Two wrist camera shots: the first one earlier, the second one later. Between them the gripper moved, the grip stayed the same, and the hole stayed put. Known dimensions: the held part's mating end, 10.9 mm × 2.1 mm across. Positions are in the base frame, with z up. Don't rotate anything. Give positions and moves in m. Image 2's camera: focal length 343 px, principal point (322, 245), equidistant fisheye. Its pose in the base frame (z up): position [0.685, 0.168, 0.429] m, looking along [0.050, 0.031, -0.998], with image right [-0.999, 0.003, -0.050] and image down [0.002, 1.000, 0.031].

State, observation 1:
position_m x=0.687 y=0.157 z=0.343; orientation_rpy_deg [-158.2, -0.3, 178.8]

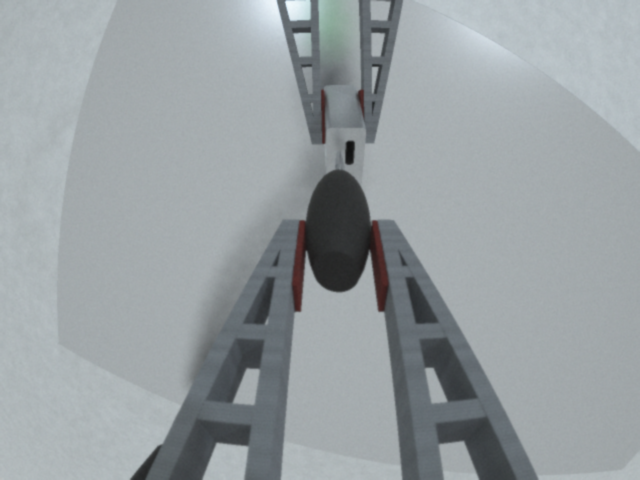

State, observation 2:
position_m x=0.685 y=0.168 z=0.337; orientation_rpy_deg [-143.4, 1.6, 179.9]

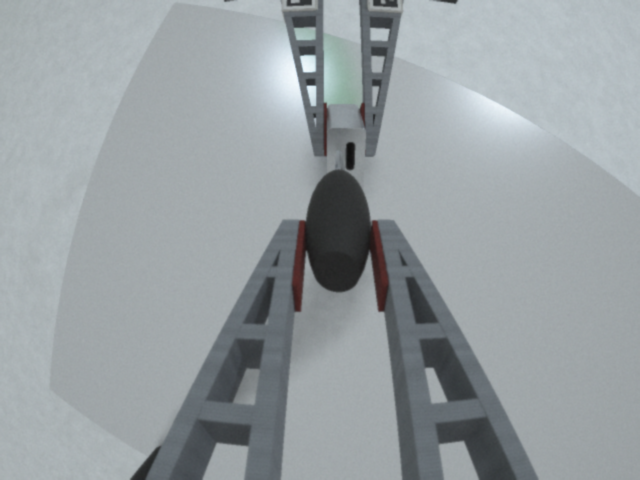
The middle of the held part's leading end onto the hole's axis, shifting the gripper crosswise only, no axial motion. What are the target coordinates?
x=0.681 y=0.168 z=0.337
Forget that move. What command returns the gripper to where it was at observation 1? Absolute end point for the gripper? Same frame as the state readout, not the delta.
x=0.687 y=0.157 z=0.343
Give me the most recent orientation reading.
[-143.4, 1.6, 179.9]
